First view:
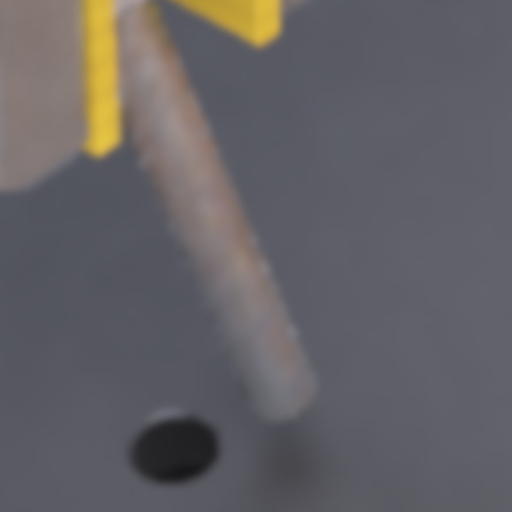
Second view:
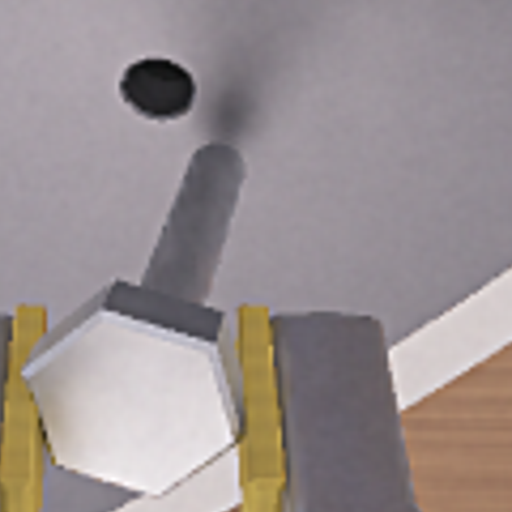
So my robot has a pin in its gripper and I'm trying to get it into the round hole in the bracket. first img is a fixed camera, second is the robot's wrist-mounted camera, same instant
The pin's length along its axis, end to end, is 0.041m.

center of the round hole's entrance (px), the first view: (174, 446)
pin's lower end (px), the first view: (284, 400)
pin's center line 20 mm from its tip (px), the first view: (186, 172)
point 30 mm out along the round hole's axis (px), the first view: (112, 138)
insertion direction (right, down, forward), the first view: [0.03, 0.69, 0.72]
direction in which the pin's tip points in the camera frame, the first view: [0.25, 0.77, 0.59]
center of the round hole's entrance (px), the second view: (158, 89)
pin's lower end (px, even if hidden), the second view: (217, 167)
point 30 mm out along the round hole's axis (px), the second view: (90, 326)
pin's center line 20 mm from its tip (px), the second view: (183, 265)
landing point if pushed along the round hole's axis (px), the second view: (222, 145)
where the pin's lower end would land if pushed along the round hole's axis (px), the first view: (289, 430)

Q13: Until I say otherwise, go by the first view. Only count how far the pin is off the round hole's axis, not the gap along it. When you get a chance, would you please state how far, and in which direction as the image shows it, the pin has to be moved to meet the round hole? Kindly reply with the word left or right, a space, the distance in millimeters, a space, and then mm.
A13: left 7.7 mm

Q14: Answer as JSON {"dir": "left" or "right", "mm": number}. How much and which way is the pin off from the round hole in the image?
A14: {"dir": "right", "mm": 7.7}

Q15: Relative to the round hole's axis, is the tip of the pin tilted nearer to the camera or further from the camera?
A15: nearer

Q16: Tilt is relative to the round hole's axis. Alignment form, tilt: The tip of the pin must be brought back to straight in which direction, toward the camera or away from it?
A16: The tip must be brought back 11.3° away from the camera.

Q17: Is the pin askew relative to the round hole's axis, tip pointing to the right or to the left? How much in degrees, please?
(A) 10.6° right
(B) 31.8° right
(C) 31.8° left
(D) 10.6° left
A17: A

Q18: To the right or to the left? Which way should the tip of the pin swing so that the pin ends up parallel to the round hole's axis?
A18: left

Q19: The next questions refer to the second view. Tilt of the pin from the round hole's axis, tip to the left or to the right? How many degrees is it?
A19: 3.5° right

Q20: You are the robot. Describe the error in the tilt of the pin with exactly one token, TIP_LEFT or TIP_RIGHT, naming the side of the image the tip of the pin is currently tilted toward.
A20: TIP_RIGHT
